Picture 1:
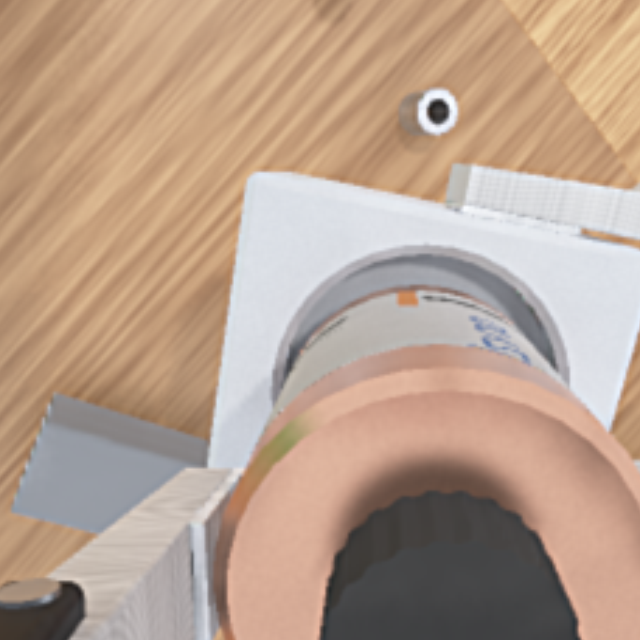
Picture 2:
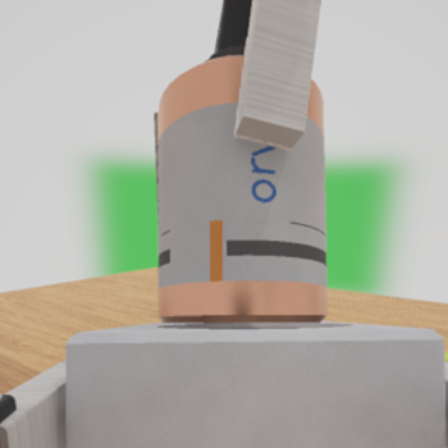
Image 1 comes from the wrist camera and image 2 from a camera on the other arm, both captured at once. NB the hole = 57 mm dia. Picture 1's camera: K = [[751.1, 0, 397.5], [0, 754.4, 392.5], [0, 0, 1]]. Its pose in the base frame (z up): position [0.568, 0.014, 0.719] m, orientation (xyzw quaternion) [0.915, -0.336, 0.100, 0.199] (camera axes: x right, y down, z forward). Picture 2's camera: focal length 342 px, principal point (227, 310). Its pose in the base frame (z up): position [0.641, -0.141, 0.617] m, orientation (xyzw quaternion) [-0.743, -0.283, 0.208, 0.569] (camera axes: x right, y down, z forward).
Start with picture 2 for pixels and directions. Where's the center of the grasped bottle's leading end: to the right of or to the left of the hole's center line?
Left
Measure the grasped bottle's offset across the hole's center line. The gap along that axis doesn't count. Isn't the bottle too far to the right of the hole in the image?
No
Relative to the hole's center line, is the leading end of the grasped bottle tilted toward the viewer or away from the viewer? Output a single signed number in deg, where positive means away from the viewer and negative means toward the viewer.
-1
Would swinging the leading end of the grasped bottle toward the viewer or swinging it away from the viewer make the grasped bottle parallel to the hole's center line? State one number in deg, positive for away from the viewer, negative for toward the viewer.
+1
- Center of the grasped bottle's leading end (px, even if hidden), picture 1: (416, 414)
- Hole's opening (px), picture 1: (422, 397)
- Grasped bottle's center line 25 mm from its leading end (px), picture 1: (422, 458)
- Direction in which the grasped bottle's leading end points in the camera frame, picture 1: [-0.02, -0.27, 0.96]
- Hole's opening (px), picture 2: (253, 325)
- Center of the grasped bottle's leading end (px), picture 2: (242, 322)
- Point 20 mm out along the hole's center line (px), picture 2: (252, 262)
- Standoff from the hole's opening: 0.7 mm
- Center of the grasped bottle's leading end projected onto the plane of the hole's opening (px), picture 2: (242, 325)
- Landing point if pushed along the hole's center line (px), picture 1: (416, 413)
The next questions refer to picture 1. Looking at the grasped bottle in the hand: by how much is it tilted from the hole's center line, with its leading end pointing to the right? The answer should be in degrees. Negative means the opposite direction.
+1
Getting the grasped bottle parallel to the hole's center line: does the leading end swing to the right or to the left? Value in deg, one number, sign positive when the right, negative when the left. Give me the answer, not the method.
-1
